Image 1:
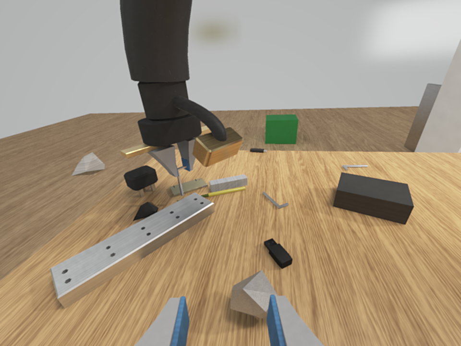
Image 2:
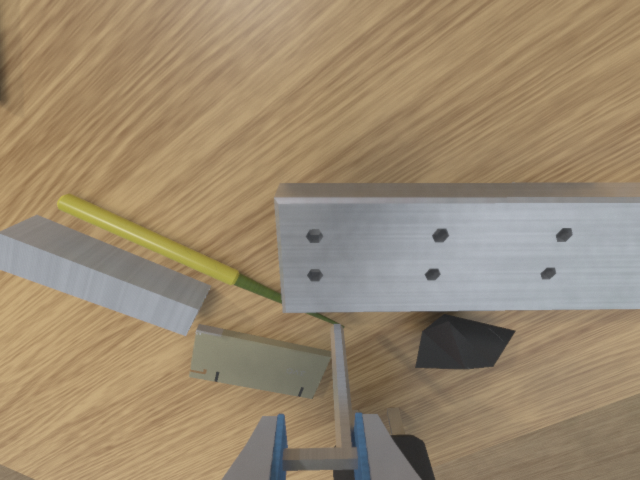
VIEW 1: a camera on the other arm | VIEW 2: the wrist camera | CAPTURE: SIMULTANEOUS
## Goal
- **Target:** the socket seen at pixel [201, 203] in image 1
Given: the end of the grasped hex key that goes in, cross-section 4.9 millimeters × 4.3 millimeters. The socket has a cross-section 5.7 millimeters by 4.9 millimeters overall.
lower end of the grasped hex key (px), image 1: (182, 195)
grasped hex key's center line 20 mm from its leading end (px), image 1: (180, 184)
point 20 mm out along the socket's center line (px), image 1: (200, 191)
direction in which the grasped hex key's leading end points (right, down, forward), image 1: [0.05, 0.87, 0.48]
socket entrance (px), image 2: (314, 236)
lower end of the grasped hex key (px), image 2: (336, 327)
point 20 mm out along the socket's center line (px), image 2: (313, 270)
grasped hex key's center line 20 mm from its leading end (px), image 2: (340, 374)
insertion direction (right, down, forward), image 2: [-0.02, -0.45, 0.89]
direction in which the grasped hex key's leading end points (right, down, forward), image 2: [-0.02, -0.45, 0.89]
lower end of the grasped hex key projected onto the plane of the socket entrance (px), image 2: (336, 325)
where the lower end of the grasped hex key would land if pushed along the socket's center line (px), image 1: (182, 196)
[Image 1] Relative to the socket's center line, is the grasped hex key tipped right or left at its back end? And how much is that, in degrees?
0°
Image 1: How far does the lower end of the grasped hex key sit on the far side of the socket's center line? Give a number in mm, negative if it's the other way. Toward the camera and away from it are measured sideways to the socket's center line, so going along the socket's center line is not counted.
28.5
